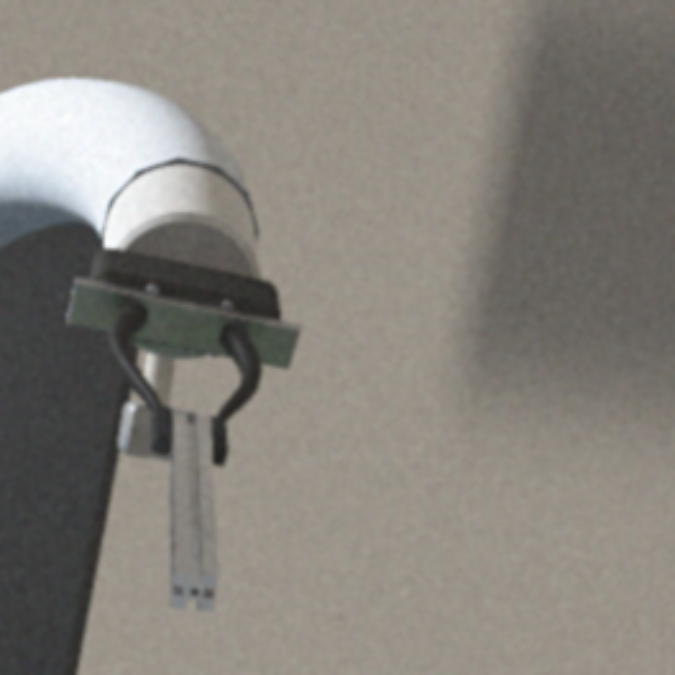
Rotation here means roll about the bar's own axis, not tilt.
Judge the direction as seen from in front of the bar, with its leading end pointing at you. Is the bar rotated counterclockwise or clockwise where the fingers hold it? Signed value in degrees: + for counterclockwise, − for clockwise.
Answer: 7
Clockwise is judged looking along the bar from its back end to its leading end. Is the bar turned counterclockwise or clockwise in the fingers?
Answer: clockwise
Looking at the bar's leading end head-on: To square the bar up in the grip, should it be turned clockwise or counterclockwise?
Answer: clockwise
